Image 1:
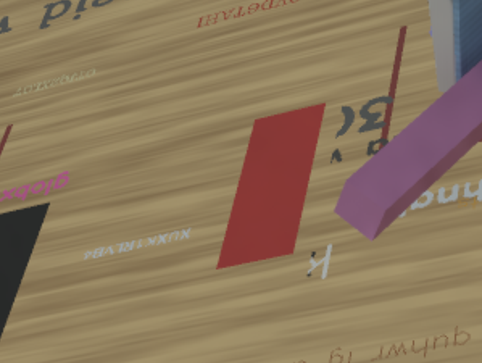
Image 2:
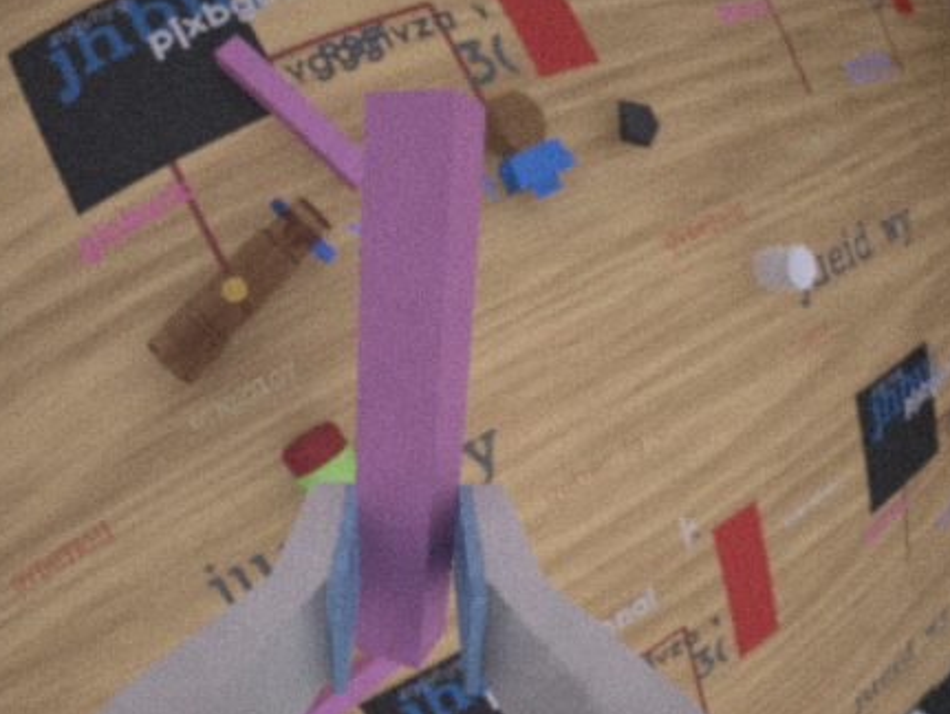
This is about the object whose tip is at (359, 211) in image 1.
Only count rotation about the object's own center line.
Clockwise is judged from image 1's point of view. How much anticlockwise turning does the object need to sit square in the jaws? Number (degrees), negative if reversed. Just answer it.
+24

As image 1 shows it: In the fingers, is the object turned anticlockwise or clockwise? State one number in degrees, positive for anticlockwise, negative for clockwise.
-24

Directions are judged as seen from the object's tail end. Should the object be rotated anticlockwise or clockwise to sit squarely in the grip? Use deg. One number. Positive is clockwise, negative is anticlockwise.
+24

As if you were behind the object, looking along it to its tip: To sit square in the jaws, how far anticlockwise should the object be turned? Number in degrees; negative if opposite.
-24
